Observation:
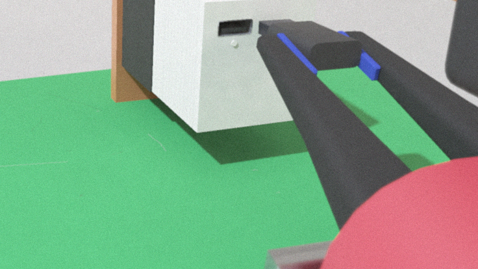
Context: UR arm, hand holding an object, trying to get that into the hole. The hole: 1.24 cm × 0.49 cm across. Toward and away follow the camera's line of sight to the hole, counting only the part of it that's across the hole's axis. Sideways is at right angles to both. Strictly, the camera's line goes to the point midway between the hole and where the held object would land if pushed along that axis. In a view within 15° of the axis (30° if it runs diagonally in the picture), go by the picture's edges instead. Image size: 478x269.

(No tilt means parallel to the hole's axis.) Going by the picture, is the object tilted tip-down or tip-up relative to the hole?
tip-down
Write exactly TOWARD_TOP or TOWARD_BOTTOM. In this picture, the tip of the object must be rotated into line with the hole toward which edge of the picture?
TOWARD_TOP
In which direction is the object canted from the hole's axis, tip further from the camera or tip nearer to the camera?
Further
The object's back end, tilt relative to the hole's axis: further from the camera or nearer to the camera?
Nearer
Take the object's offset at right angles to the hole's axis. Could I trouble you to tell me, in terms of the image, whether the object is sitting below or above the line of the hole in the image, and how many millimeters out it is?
Above, 7 mm
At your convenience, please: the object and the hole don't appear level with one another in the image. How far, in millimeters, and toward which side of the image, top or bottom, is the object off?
Toward the top, 7 mm
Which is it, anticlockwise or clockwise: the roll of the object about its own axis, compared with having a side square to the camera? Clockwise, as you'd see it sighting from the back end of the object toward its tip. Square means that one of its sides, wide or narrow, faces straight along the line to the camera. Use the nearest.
Anticlockwise
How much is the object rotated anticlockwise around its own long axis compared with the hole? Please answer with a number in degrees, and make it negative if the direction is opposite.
0
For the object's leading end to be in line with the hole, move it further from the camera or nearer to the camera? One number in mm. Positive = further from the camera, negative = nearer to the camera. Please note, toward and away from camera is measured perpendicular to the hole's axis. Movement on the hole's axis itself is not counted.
-11
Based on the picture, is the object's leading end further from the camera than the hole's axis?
Yes
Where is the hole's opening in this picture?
(235, 27)
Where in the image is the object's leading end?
(273, 26)
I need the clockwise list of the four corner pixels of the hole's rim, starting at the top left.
(218, 21), (252, 19), (250, 33), (217, 36)
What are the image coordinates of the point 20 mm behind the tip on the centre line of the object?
(303, 40)
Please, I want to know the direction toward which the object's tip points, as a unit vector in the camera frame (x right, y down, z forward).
[-0.44, -0.36, 0.82]
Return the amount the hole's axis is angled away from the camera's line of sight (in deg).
32
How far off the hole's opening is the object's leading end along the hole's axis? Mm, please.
3 mm
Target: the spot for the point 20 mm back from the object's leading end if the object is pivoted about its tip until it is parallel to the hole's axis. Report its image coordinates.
(304, 44)
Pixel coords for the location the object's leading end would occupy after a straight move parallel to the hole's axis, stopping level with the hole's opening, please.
(269, 23)
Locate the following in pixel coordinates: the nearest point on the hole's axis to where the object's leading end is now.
(239, 30)
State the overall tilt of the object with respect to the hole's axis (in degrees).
4
